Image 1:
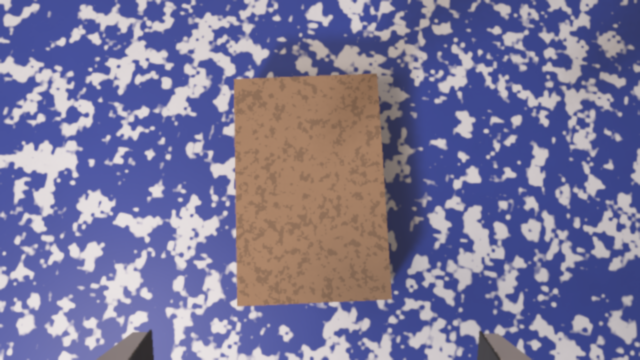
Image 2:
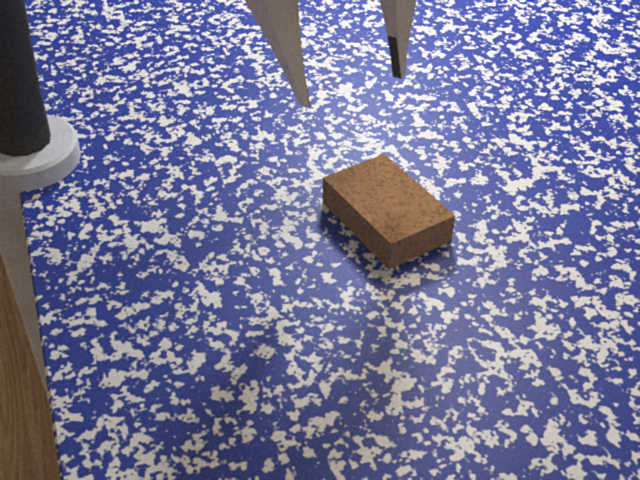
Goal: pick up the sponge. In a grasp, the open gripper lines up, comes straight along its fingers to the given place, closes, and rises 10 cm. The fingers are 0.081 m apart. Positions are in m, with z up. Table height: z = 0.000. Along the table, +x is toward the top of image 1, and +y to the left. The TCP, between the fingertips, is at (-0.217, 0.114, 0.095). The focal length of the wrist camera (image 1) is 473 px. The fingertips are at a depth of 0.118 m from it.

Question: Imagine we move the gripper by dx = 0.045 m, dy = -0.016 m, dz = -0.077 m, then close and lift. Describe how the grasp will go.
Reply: A finger hits the sponge on the way in.

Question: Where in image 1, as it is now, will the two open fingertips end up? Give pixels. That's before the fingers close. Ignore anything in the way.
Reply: (258, 203) and (448, 204)
